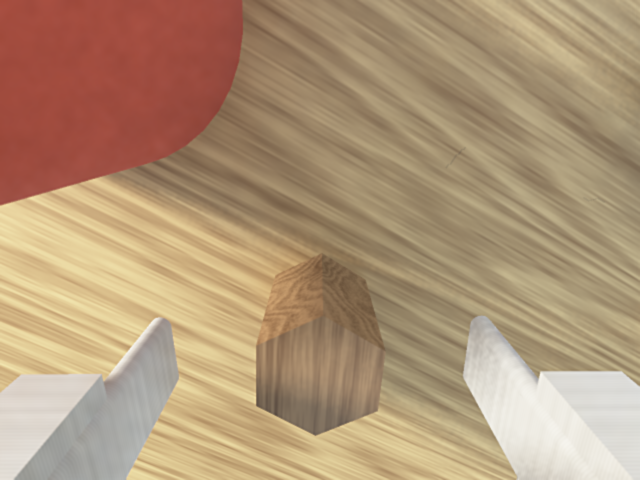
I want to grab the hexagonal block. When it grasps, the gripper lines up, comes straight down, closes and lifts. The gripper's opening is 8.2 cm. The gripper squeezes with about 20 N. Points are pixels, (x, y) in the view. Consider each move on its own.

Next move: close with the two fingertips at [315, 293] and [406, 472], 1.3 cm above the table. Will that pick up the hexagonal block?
No

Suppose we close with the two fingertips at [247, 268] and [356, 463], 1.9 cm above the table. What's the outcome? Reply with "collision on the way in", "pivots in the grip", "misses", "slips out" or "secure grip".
secure grip

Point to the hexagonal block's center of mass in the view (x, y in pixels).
[319, 333]

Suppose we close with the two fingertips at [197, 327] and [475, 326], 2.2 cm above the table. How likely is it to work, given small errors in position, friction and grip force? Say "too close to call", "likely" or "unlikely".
likely

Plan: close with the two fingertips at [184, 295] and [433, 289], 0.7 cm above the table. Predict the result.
It's held firmly, and lifts cleanly.

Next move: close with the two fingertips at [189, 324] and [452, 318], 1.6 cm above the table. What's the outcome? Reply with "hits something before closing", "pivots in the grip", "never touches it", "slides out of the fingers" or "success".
success

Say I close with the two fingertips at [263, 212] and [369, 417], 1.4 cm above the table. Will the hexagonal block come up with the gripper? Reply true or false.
true

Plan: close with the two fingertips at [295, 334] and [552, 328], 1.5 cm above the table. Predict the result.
A finger hits the hexagonal block on the way in.

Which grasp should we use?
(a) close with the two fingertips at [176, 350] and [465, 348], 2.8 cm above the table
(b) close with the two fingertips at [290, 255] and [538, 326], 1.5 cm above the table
(a)
